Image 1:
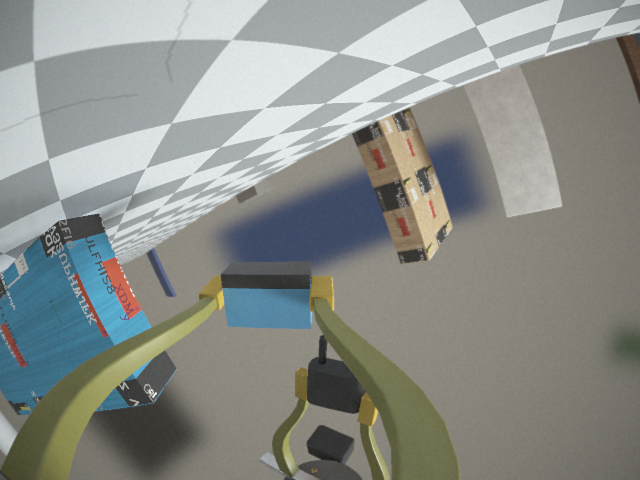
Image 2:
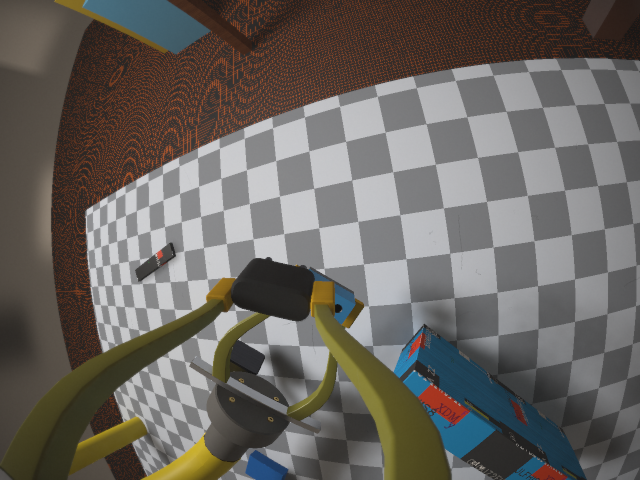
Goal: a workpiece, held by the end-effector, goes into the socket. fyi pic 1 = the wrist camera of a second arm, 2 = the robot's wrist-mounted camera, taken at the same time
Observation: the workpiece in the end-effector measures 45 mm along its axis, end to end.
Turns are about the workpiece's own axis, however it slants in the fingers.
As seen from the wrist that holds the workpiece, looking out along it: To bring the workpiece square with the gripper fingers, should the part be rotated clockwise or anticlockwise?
Anticlockwise

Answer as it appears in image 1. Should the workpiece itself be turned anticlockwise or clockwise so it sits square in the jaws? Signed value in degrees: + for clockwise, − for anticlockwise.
12

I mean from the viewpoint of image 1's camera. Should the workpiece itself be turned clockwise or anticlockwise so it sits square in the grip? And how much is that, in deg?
Clockwise, 12°

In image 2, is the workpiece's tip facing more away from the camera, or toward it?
Away
